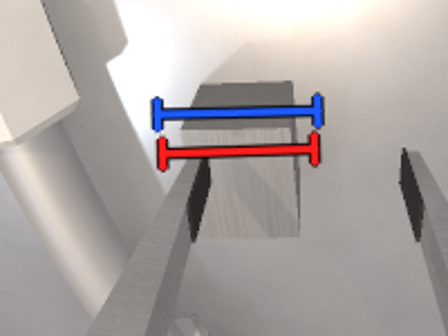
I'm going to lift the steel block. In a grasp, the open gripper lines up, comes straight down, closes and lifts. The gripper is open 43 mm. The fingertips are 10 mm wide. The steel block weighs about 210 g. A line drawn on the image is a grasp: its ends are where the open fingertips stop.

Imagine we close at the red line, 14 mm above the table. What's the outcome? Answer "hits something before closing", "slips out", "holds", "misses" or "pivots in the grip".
holds
